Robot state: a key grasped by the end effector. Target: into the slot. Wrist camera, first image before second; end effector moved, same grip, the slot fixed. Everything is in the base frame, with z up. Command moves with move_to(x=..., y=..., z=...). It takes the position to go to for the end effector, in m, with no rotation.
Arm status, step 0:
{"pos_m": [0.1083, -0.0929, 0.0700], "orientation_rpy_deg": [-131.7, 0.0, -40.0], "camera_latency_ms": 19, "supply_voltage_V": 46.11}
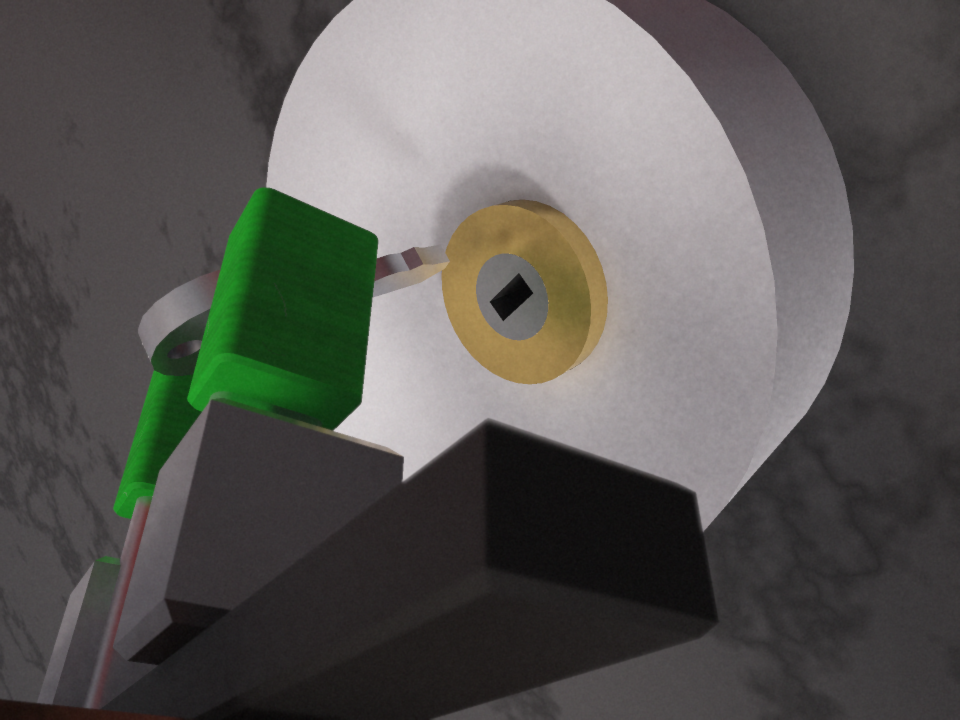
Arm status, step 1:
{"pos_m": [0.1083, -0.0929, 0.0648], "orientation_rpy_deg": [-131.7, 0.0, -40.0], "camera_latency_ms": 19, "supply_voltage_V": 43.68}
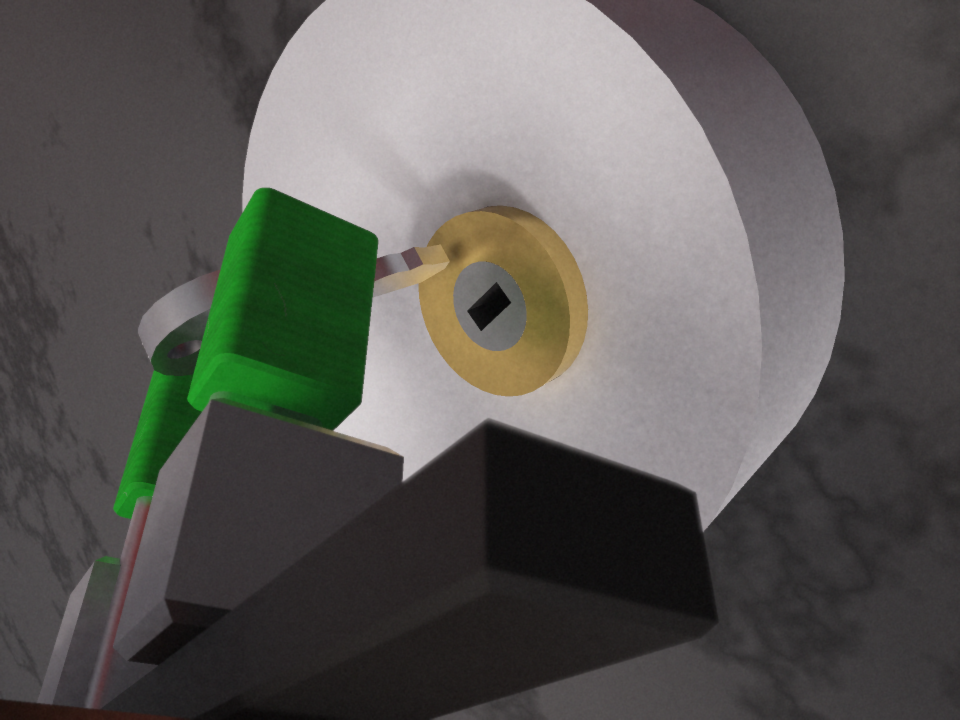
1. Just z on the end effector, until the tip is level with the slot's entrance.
move_to(x=0.1083, y=-0.0929, z=0.0629)
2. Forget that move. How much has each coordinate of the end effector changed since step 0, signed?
[0.0000, 0.0000, -0.0052]
